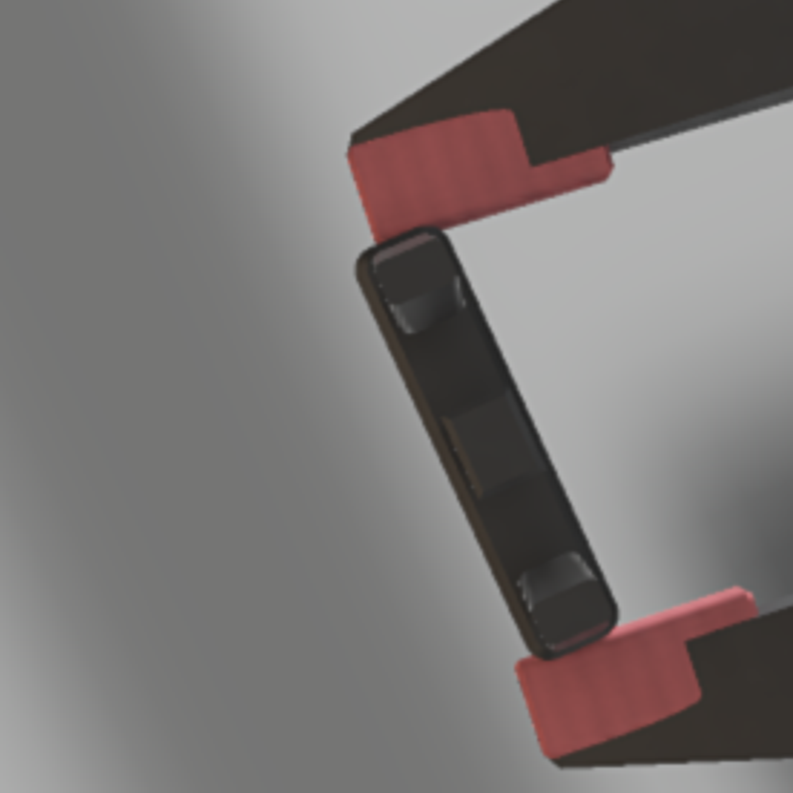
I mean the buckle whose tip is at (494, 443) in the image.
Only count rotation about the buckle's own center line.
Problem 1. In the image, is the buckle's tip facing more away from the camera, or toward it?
Toward

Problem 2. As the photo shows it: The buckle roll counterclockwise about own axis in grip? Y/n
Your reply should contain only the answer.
Yes
